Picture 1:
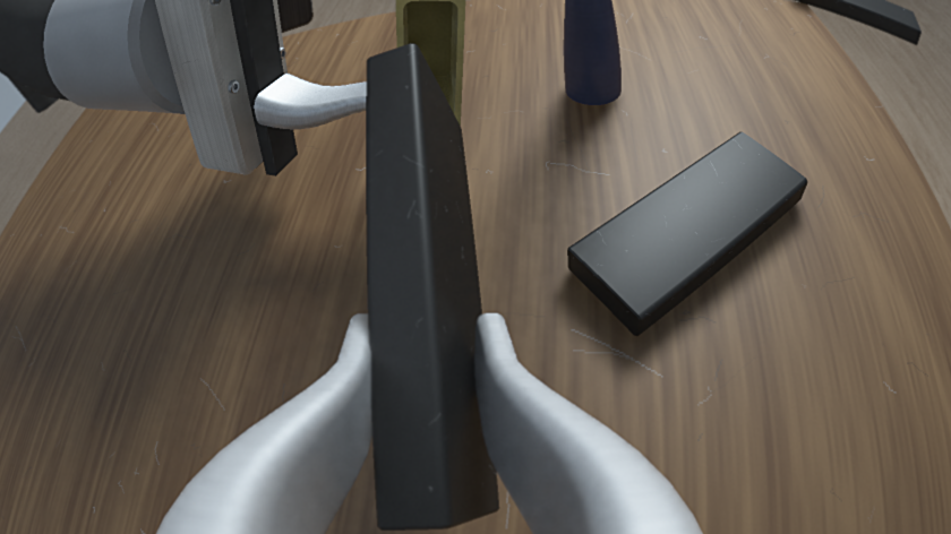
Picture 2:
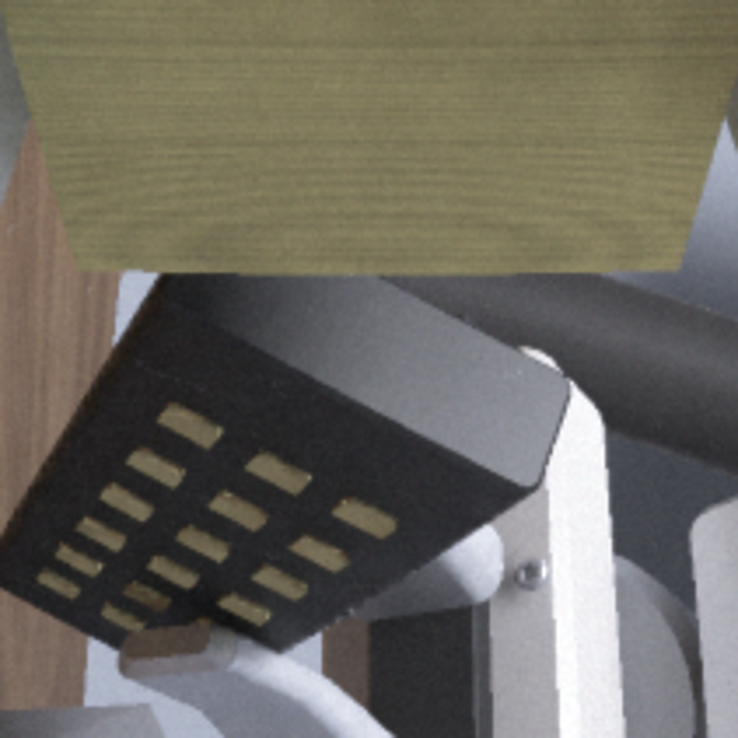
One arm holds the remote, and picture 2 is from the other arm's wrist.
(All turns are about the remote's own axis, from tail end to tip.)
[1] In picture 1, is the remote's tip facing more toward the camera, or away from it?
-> away
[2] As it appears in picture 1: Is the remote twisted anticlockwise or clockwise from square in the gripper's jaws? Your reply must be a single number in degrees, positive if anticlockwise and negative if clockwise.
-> +20
